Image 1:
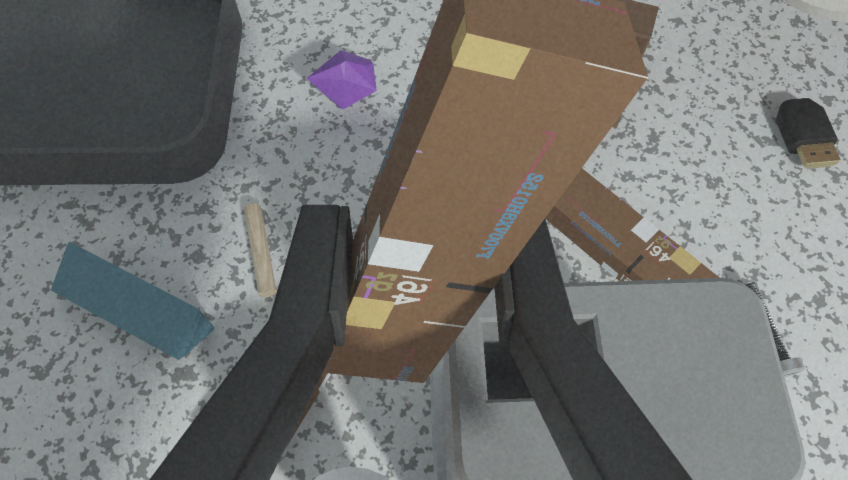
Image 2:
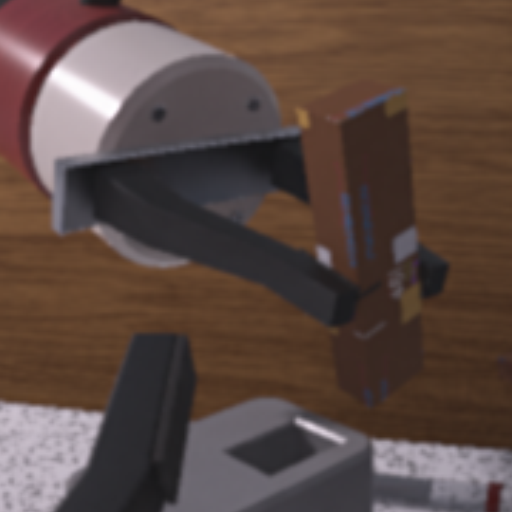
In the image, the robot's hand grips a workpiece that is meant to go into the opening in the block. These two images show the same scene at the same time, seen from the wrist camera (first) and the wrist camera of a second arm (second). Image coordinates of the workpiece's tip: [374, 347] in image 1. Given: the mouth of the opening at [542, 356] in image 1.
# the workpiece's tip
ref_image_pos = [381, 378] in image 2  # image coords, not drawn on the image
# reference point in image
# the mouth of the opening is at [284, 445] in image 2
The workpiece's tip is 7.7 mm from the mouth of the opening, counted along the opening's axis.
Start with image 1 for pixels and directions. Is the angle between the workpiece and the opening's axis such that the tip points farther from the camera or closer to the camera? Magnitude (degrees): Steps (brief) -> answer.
Tip at [374, 347]
50 mm back along its center line: [457, 193]
If it were straight, that would be at [349, 236]
The difference has a component of 69.2 px farther from the camera
At about 6.45 px/mm, that's 69.2 / 6.45 = 10.7 mm
Its tail end leans asin(10.7 / 50) = 12° that way, so its tip points closer to the camera
Answer: closer, 12 degrees
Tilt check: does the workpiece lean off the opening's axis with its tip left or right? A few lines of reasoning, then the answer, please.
Tip at [374, 347]
50 mm back along its center line: [457, 193]
If it were straight, that would be at [349, 236]
The difference has a component of 93.3 px right
At about 7.22 px/mm, that's 93.3 / 7.22 = 12.9 mm
Its tail end leans asin(12.9 / 50) = 15° that way, so its tip points left
Answer: left
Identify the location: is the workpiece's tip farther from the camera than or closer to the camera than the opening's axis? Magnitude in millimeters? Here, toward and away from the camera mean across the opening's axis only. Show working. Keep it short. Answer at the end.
Image 1: tip at [374, 347], opening at [542, 356]
Image 2: tip at [381, 378], opening at [284, 445]
Let g be the gap along the axis, d the offset away from image 1's camera, and s the offset to the right in image 1
s ≈ -34.2 mm
In image 1 it looks -15.0 mm out along the axis: 0.32 g + 0.88 d + 0.34 s = -15.0
In image 2 it looks 17.0 mm out along the axis: 0.89 g - 0.41 d - 0.22 s = 17.0
Solving: g = 7.6 mm, d = -6.6 mm
Answer: closer, 6.6 mm
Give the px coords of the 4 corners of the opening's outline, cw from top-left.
[482, 321], [593, 317], [605, 394], [488, 398]
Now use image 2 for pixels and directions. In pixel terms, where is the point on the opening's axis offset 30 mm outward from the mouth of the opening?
[280, 331]
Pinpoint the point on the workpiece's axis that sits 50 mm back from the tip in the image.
[365, 219]
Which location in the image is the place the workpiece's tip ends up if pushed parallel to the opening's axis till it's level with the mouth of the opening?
[381, 404]
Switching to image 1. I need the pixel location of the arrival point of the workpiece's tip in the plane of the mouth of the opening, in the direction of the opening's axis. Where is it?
[376, 358]
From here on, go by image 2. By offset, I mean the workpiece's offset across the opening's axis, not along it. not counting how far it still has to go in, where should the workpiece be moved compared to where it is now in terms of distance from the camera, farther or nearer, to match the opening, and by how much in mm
nearer, 23.9 mm
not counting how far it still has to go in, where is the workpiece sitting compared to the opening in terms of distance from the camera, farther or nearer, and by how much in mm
farther, 23.9 mm
